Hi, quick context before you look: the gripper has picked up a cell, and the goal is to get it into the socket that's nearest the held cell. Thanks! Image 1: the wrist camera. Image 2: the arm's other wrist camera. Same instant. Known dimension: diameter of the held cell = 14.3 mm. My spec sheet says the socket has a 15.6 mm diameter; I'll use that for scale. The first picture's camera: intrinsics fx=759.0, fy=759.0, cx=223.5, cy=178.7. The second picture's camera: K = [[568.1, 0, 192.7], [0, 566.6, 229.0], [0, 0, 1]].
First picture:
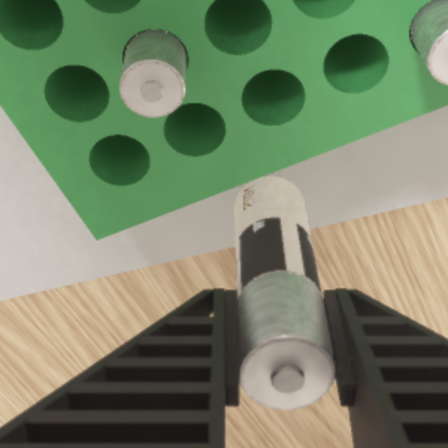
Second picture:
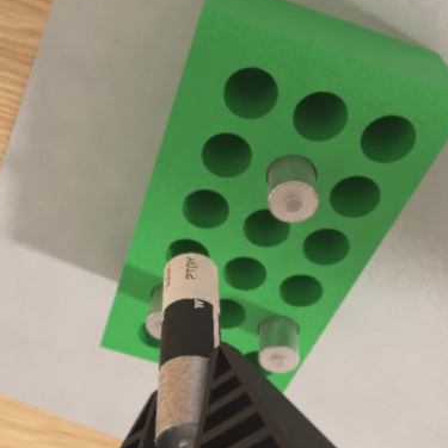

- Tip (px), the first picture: (269, 206)
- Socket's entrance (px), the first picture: (273, 98)
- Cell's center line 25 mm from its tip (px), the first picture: (276, 276)
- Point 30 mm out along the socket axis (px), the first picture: (284, 165)
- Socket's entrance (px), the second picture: (205, 209)
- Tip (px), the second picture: (191, 272)
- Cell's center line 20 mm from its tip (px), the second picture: (190, 329)
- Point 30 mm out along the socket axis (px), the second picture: (196, 267)
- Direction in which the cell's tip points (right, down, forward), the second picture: [0.00, -0.63, 0.77]
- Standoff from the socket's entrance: 39 mm
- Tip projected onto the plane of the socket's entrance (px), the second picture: (204, 195)
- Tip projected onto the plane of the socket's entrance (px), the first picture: (257, 112)
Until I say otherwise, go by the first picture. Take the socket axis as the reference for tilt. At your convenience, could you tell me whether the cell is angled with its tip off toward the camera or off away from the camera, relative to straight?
Away
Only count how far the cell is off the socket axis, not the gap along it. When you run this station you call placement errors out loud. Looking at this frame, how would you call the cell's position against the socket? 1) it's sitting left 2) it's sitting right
1
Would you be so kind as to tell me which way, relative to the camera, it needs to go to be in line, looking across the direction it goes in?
Toward the camera
